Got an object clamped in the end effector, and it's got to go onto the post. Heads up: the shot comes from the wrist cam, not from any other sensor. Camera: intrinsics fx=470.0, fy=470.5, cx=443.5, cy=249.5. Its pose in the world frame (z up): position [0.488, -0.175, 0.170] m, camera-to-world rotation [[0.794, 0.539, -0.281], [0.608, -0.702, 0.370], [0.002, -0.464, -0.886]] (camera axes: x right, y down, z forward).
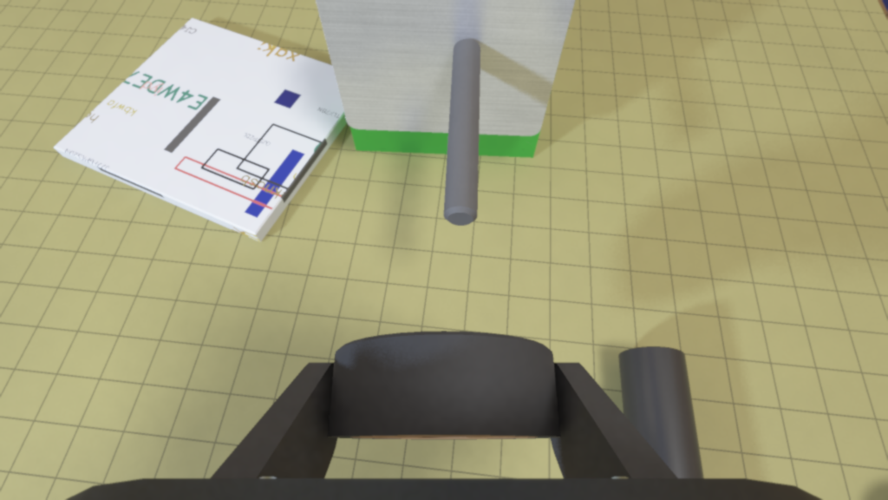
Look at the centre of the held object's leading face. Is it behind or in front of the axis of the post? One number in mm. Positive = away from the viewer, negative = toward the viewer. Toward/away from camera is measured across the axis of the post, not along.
-4

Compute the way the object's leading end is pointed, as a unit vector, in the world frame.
[-0.61, 0.79, 0.08]

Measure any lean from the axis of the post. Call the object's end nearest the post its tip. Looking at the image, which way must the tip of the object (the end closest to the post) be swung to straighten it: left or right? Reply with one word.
right

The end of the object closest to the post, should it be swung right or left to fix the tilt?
It should be swung right.

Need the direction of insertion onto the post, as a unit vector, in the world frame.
[-0.57, 0.82, 0.00]

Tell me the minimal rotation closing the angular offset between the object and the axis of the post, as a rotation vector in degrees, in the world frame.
[-4, -3, -3]

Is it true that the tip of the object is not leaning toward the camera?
No
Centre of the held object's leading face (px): [444, 354]
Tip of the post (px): [460, 219]
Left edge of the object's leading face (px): [337, 354]
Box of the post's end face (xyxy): [447, 212, 472, 225]
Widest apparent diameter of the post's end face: 25 px
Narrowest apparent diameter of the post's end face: 13 px
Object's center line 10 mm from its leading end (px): [444, 403]
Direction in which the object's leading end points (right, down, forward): [0.00, -0.92, 0.39]
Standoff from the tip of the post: 37 mm
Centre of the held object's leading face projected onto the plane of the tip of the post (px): [451, 209]
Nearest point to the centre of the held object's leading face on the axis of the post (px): [454, 360]
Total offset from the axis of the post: 5 mm
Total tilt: 5.6°
